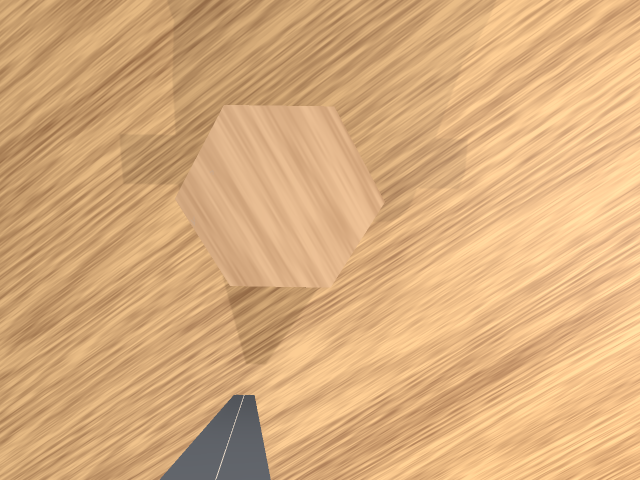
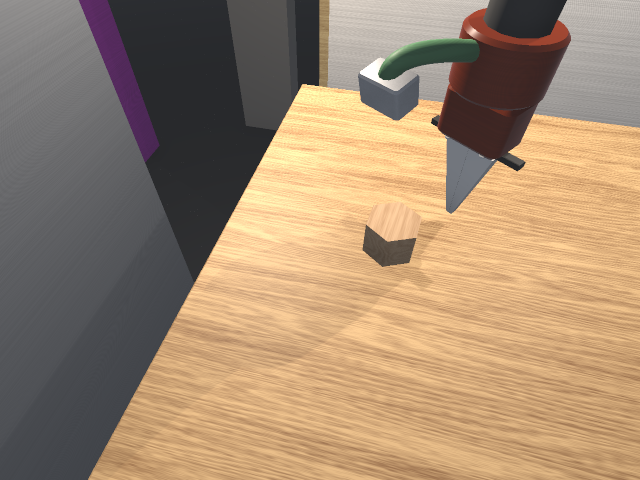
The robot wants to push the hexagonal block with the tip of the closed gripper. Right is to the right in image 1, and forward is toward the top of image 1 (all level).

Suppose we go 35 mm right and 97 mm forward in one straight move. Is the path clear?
No
